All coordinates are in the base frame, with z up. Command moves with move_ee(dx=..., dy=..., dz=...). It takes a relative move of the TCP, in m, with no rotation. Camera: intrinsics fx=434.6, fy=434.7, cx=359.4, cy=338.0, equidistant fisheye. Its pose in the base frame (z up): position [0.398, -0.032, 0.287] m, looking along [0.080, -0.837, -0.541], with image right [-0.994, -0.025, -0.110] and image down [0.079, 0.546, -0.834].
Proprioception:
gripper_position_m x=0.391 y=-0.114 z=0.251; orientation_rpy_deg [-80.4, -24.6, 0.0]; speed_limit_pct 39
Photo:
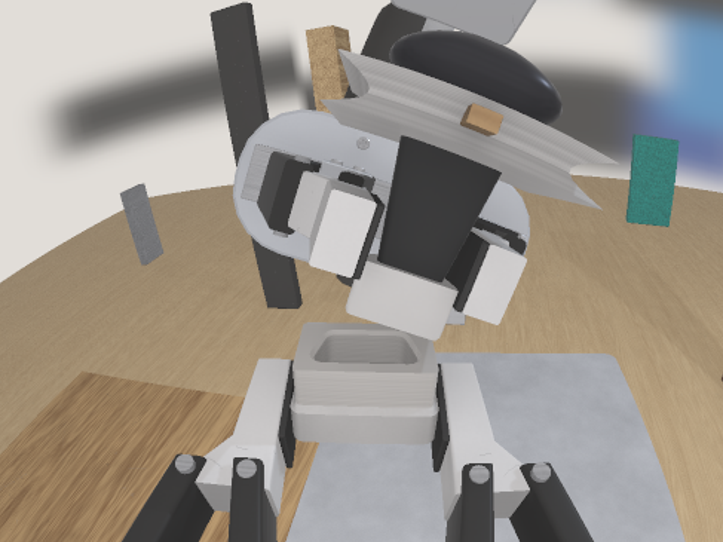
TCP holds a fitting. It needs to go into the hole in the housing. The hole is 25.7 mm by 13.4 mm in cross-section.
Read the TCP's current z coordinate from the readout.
0.251
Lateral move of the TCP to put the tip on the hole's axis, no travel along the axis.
move_ee(dx=0.006, dy=-0.004, dz=0.001)
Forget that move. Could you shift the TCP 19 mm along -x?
move_ee(dx=-0.019, dy=0.000, dz=0.000)
